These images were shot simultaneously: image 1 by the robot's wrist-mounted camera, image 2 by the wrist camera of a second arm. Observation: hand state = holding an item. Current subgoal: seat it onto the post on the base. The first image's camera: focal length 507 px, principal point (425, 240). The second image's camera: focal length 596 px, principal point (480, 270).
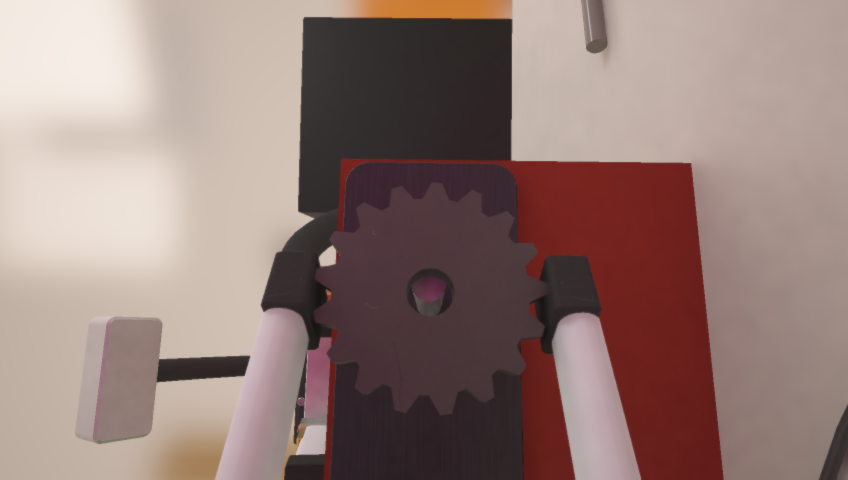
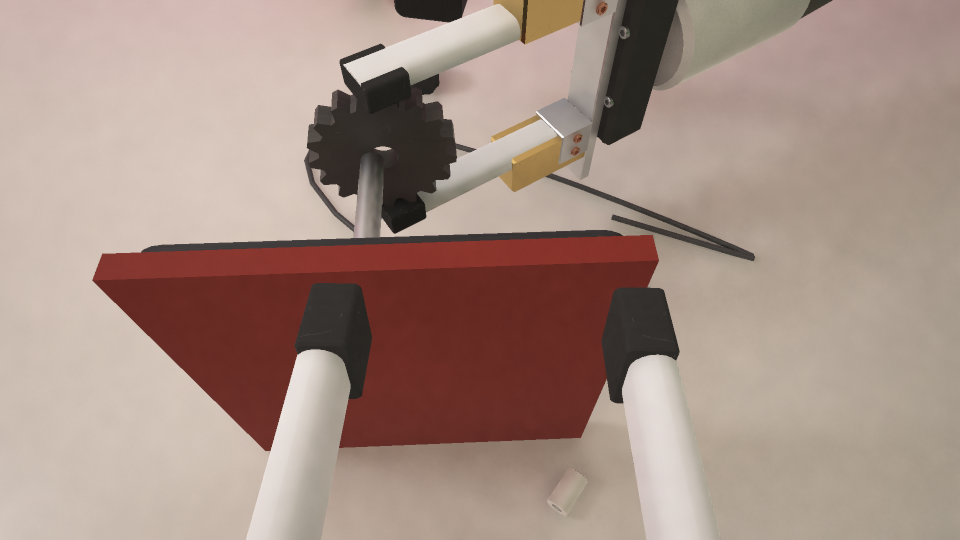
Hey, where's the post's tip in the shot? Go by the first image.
(428, 284)
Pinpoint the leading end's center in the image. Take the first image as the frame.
(429, 298)
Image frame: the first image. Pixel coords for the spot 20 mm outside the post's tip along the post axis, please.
(428, 272)
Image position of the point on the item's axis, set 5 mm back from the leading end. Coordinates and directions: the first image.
(430, 294)
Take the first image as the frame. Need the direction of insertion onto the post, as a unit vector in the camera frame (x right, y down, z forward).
[0.01, 0.22, 0.98]
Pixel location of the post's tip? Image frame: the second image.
(372, 160)
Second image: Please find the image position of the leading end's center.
(383, 157)
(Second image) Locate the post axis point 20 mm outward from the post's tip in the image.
(375, 122)
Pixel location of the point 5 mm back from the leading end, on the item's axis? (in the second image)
(383, 147)
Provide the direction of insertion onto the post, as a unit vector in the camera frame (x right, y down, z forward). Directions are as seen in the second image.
[0.04, 0.83, -0.55]
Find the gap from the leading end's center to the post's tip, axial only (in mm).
1.8
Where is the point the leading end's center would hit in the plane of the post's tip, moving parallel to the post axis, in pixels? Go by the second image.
(383, 161)
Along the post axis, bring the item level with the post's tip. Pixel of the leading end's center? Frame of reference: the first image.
(429, 299)
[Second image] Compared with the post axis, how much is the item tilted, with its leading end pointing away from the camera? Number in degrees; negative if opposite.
-1
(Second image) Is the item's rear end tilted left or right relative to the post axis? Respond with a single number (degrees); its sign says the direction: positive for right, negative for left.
-3
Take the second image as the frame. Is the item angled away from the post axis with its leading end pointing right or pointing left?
Right
